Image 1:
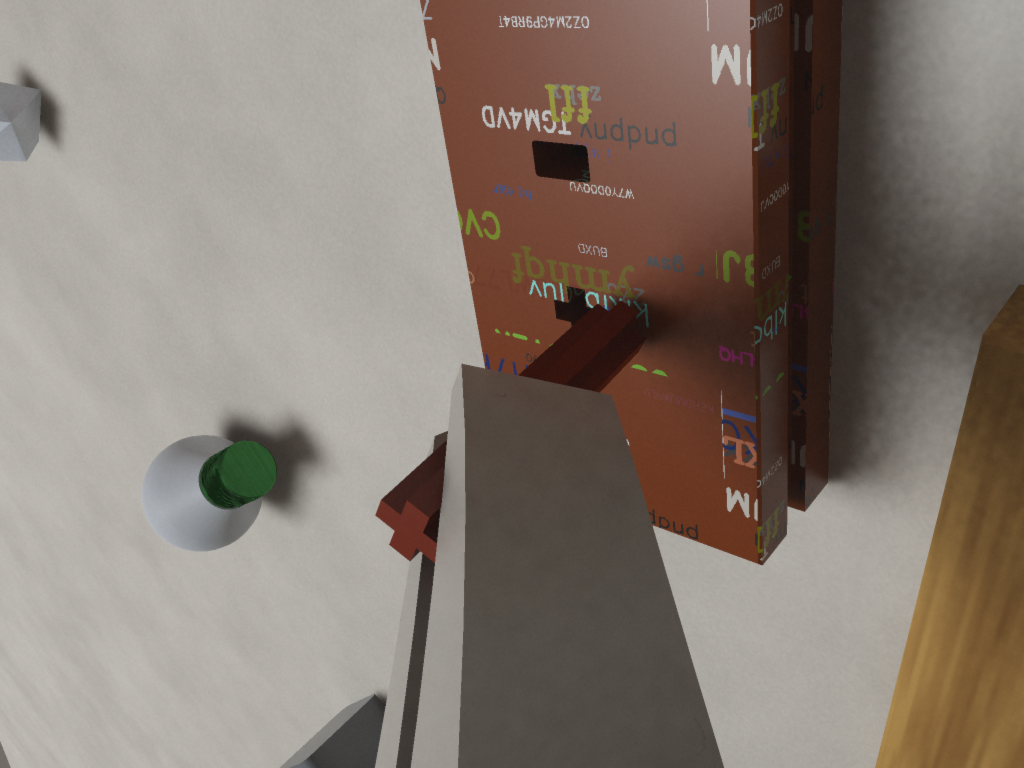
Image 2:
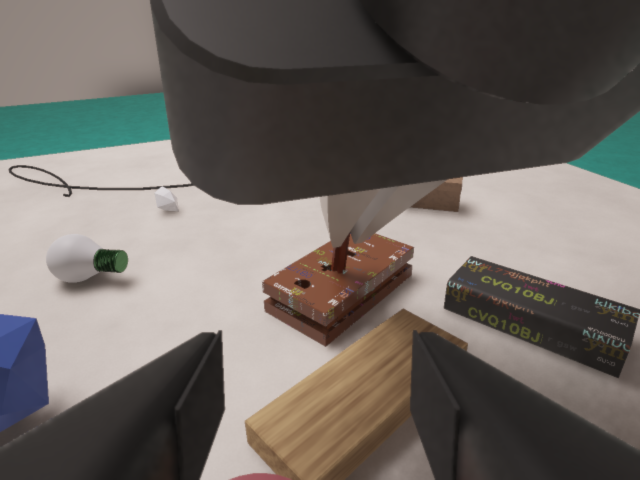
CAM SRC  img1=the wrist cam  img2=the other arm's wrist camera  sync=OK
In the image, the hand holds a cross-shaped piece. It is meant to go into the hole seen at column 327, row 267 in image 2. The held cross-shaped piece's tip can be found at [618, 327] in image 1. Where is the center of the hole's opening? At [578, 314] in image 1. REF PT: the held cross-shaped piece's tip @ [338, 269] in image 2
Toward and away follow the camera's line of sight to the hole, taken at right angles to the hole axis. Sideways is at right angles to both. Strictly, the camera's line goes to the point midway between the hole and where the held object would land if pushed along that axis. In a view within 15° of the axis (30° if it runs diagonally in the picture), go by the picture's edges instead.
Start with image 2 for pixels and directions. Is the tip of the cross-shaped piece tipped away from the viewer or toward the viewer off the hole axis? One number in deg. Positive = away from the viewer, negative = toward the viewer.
3.7
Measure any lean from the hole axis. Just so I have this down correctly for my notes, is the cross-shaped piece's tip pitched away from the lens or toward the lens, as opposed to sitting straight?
Away
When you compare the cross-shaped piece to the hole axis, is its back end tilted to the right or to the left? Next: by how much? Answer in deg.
right, 5.5 degrees
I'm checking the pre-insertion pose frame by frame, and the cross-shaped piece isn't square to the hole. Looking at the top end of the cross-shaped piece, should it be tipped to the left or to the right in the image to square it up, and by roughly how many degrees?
To the left, about 5.5°
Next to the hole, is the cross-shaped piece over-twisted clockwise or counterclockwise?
clockwise
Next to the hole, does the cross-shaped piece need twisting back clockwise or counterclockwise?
counterclockwise
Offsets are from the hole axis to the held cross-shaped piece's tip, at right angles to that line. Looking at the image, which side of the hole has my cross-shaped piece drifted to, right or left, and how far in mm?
Right, 6 mm
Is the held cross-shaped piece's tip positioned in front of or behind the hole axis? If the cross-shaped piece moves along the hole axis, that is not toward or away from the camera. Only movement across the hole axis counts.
in front
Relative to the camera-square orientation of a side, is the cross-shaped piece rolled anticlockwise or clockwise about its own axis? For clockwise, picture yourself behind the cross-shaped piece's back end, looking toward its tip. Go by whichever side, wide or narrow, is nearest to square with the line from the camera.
anticlockwise
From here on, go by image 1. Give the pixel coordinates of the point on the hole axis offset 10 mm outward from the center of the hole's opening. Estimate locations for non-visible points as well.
[530, 350]
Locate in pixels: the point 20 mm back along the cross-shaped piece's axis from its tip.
[532, 411]
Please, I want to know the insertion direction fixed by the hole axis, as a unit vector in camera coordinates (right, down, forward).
[0.62, -0.47, 0.62]
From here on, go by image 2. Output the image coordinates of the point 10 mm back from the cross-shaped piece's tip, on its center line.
[340, 253]
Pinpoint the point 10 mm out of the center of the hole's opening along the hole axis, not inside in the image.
[327, 252]
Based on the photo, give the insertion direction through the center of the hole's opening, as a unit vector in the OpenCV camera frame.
[0.02, 0.89, 0.46]
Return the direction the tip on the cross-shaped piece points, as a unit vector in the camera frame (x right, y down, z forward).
[-0.07, 0.85, 0.52]
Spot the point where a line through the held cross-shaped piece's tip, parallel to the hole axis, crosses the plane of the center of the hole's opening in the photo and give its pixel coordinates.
[338, 272]
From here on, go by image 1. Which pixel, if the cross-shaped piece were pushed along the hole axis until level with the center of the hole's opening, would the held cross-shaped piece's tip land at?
[626, 321]
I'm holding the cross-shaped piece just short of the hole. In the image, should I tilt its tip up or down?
Down
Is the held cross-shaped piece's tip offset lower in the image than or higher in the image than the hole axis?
lower
